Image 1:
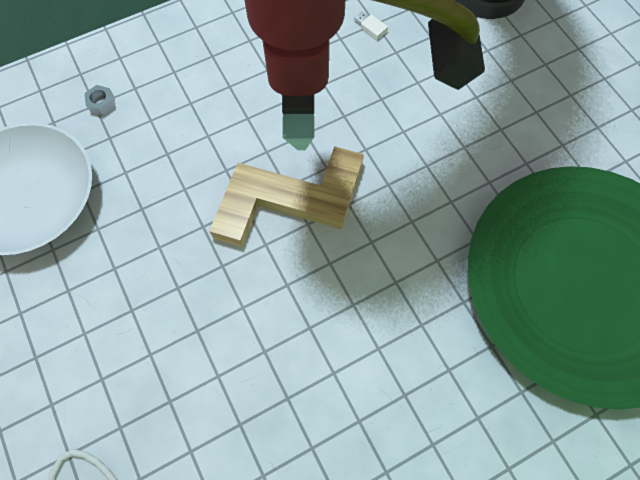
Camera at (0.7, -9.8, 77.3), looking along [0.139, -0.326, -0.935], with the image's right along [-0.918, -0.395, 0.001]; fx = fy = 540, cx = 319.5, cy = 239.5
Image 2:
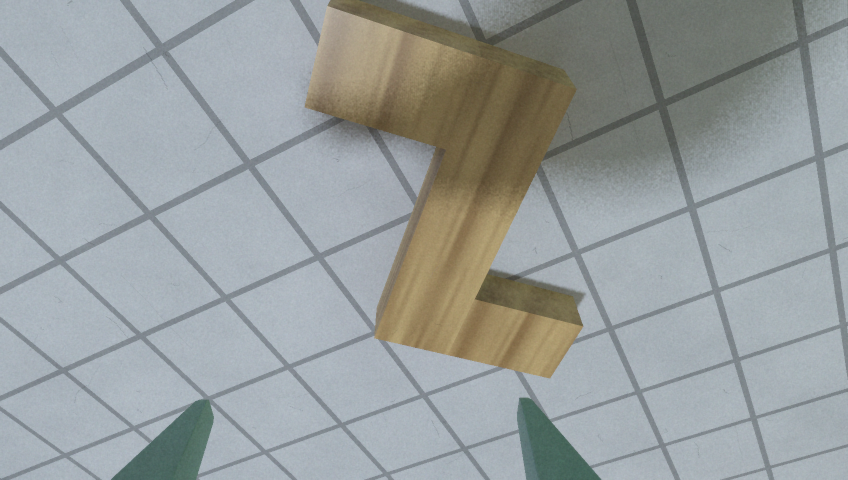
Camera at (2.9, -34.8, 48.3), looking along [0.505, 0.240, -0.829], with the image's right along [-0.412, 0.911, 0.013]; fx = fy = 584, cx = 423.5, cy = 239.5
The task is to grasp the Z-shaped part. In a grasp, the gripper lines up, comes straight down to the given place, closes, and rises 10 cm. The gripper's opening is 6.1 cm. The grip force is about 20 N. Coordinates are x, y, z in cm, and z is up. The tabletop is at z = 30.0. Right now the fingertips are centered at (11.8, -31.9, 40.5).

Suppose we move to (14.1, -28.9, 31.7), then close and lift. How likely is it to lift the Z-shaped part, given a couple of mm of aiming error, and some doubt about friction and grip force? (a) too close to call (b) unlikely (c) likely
a

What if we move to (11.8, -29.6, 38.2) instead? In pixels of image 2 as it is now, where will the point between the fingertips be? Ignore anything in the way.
(461, 357)

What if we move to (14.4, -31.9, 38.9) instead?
(330, 423)

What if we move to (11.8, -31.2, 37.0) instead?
(403, 305)

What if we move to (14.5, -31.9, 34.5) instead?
(347, 305)
